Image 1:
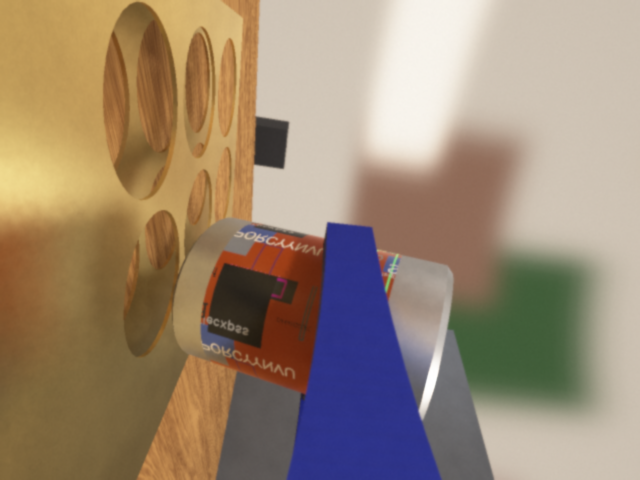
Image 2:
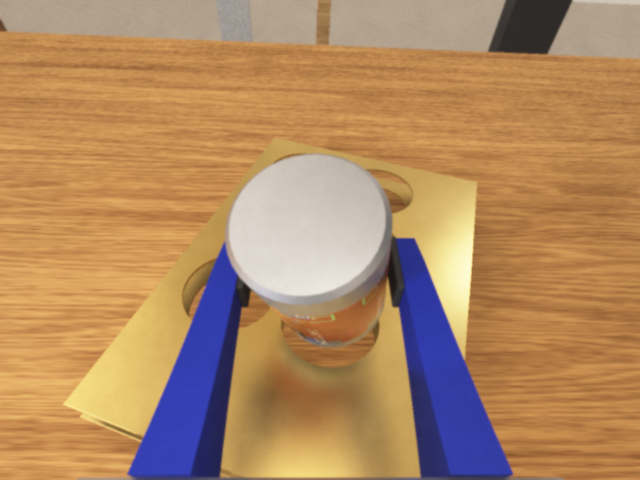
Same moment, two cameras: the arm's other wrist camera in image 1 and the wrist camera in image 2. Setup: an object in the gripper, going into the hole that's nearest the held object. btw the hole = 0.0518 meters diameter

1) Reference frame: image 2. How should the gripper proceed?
Swing the object's rear end 8° right and 20° away from the camera, pivoting on its leading end. Move the object 2 mm towards the camera. Then push it straight in.

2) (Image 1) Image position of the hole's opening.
(156, 282)

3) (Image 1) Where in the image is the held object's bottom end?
(214, 284)

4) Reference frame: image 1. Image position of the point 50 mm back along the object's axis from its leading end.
(346, 321)

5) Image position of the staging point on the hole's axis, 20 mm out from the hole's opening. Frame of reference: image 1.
(213, 289)

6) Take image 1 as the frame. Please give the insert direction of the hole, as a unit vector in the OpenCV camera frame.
[-0.99, -0.13, -0.10]

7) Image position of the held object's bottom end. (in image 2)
(332, 295)

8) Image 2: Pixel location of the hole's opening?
(330, 320)

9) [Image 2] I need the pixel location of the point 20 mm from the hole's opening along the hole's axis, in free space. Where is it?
(332, 298)

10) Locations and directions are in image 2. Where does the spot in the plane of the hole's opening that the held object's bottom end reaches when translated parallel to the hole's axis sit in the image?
(329, 317)

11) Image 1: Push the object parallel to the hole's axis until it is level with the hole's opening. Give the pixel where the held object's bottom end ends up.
(158, 278)

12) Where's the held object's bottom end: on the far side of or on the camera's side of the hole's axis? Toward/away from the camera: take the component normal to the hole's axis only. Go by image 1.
far side
